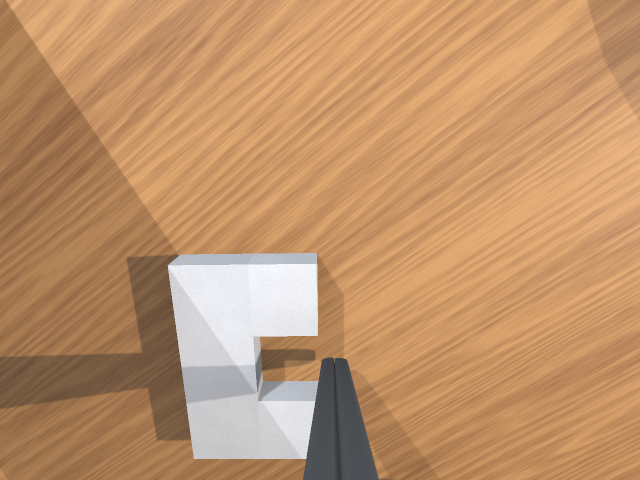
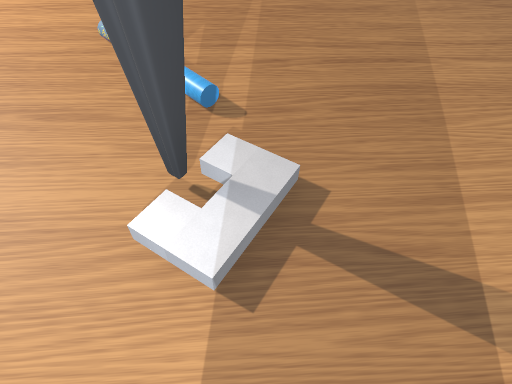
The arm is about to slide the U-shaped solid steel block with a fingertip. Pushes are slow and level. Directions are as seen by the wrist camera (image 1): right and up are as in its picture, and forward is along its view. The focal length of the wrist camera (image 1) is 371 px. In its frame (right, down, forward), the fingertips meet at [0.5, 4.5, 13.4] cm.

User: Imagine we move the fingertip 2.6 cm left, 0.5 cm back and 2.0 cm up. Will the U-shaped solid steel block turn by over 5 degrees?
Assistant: Yes.
